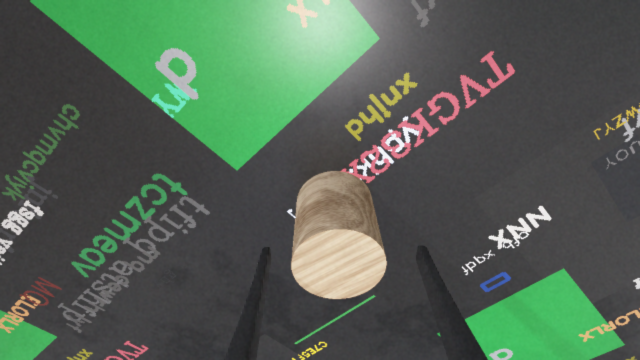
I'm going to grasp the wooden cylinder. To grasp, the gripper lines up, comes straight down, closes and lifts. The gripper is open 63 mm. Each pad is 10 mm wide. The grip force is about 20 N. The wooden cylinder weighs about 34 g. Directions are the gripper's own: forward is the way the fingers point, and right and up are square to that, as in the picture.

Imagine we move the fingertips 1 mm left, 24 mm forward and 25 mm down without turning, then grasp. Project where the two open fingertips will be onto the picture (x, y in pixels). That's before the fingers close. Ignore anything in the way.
[277, 257] and [397, 255]

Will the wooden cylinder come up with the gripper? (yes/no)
no

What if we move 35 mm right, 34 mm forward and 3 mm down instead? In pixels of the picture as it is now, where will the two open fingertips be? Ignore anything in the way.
[345, 212] and [467, 210]

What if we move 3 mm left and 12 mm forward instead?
[267, 236] and [404, 235]

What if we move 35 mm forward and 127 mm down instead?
[291, 354] and [380, 353]

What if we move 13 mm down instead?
[273, 275] and [412, 274]
